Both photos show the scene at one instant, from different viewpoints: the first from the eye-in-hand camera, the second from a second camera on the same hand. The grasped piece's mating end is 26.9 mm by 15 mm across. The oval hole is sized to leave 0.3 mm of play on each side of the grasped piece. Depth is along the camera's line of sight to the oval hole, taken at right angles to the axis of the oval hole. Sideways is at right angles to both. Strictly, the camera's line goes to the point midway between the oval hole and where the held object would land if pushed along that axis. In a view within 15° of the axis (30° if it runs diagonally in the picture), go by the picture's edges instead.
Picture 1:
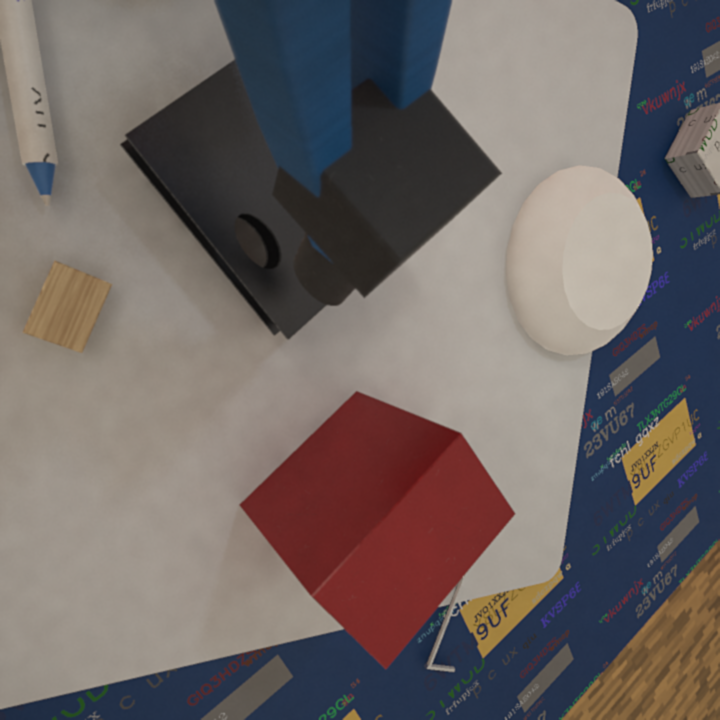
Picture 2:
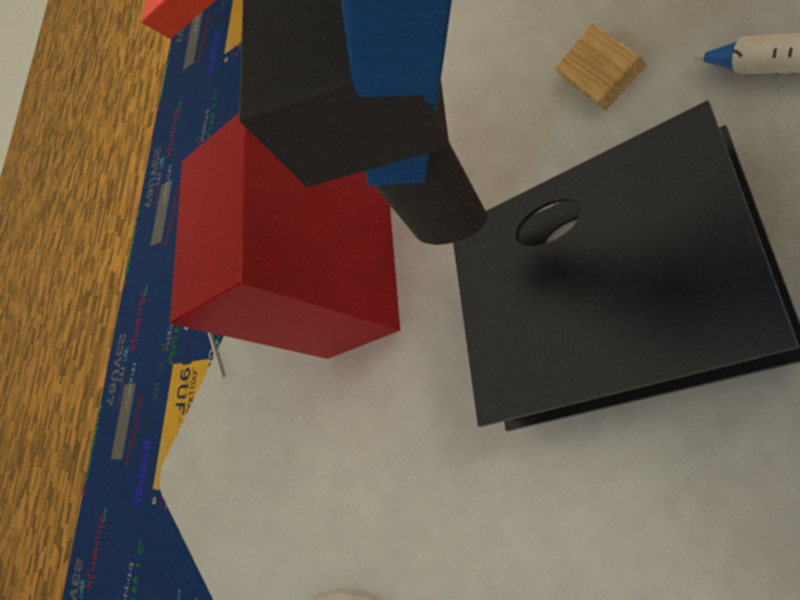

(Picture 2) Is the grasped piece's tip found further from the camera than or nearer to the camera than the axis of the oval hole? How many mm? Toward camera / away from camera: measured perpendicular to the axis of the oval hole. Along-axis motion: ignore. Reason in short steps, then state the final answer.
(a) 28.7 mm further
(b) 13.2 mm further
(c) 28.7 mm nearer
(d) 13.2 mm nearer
Picture 2: leading end at (451, 225), oval hole at (546, 222)
Picture 1: leading end at (318, 279), oval hole at (258, 241)
Let g be the gap along the axis, d the offset away from picture 2's camera, and s the offset downward in picture 2
s ≈ 17.7 mm
In picture 2 it looks 27.4 mm out along the axis: 0.6 g + 0.8 d - 0.05 s = 27.4
In picture 1 it looks 18.2 mm across the axis (down is positive): 0.95 d + 0.32 s = 18.2
Solving: g = 29.5 mm, d = 13.2 mm
So: b
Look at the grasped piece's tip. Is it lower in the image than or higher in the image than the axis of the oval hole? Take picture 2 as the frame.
Lower
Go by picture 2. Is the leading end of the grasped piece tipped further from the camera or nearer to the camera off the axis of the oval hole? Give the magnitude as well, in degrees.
Further, 16 deg
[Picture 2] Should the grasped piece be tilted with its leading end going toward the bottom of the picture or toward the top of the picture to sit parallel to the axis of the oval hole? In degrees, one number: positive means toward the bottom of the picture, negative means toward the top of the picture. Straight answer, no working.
-15
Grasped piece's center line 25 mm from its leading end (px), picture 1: (331, 260)
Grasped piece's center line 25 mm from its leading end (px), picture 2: (428, 191)
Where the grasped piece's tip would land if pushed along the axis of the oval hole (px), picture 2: (498, 249)
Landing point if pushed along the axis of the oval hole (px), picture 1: (291, 278)
